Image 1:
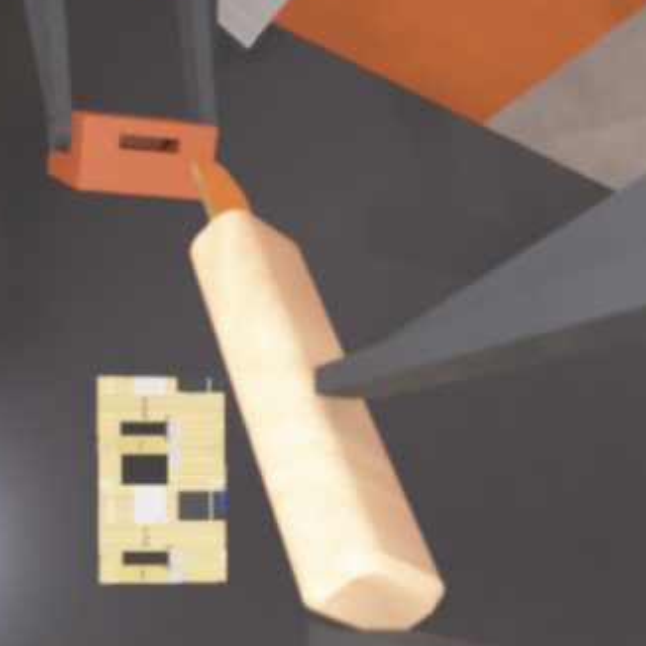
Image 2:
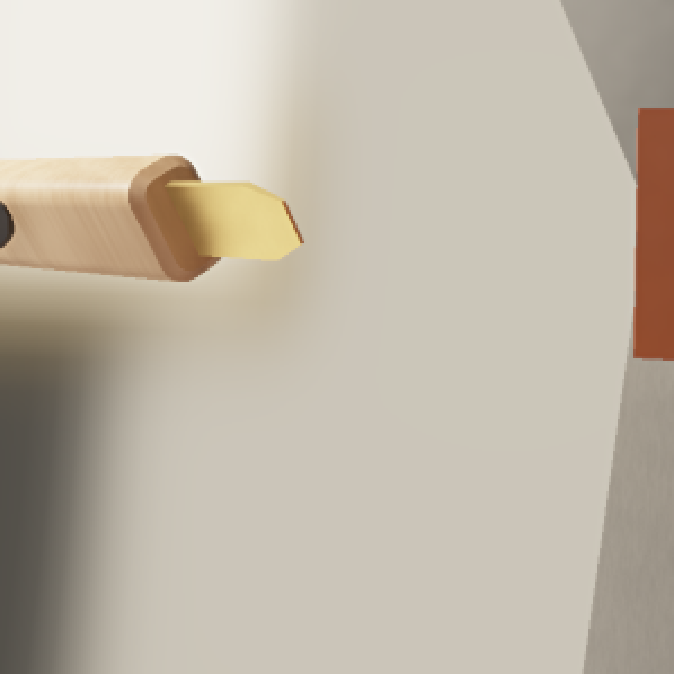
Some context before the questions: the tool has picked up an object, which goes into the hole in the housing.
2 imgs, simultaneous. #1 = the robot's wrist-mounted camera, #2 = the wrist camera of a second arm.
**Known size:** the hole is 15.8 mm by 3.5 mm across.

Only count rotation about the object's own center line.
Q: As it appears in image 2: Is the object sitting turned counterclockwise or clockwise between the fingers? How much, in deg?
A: counterclockwise, 27.2°
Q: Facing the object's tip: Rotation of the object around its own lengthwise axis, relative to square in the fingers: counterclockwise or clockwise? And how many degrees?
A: counterclockwise, 27.2°
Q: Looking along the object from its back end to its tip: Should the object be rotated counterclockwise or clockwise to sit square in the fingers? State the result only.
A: counterclockwise
